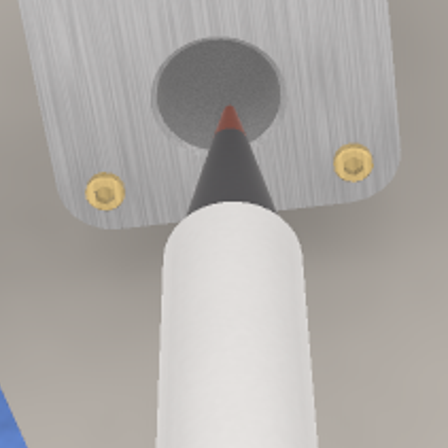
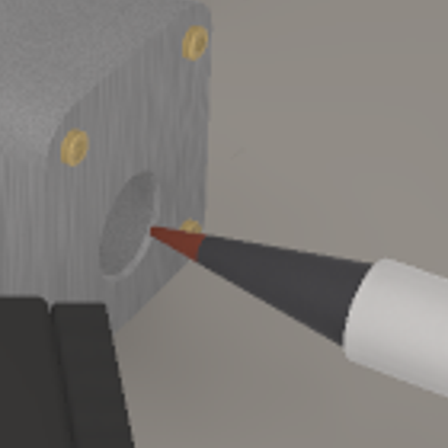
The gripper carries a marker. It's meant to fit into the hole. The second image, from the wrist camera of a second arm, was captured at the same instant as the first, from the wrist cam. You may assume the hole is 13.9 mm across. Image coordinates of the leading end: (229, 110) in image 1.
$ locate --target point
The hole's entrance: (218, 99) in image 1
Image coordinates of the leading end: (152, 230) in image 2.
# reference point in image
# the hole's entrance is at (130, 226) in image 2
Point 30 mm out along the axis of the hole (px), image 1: (220, 241)
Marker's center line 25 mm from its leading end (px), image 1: (232, 229)
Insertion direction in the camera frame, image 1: [0.00, -0.55, 0.84]
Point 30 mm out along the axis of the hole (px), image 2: (341, 303)
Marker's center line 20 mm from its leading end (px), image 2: (290, 281)
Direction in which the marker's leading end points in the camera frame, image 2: [-0.78, -0.31, 0.54]
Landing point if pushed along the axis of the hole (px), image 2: (135, 224)
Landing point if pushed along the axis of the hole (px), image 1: (229, 100)
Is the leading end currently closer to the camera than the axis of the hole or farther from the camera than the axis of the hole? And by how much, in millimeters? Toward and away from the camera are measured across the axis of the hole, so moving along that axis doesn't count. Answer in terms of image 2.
1.1 mm farther
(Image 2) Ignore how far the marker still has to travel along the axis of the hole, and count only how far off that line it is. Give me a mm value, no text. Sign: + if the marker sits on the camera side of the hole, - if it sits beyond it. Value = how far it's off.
-1.1
